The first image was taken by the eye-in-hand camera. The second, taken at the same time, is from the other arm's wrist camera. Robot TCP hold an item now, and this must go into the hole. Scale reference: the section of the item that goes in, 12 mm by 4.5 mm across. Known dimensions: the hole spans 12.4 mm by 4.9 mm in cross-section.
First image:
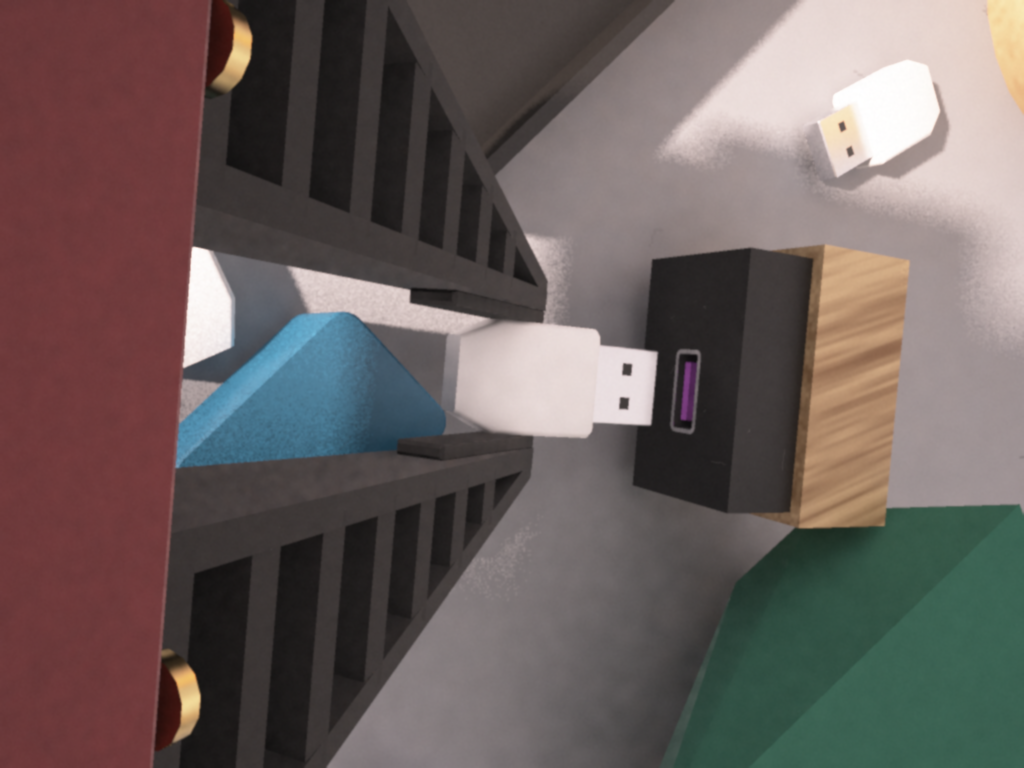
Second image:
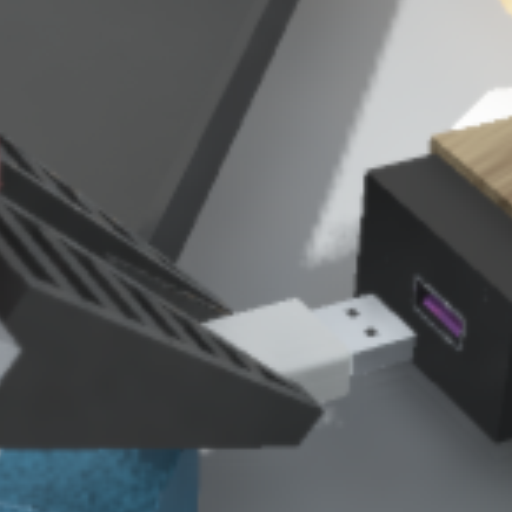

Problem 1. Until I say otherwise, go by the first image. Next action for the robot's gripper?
It's lined up and straight, so slide it straight in.
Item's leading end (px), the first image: (646, 387)
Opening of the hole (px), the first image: (685, 391)
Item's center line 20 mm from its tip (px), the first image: (538, 379)
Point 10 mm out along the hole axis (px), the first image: (635, 387)
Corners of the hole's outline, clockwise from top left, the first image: (679, 353), (698, 354), (691, 430), (673, 426)
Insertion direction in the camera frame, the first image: [0.89, 0.06, 0.45]
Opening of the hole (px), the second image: (438, 313)
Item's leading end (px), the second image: (393, 325)
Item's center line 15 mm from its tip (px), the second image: (305, 350)
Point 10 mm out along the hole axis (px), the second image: (381, 329)
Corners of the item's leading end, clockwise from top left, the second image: (373, 292), (416, 334), (414, 359), (371, 317)
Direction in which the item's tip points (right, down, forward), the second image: [0.84, -0.26, 0.48]
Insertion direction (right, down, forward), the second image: [0.84, -0.26, 0.48]
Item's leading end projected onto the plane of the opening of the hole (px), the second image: (437, 313)
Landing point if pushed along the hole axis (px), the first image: (685, 390)
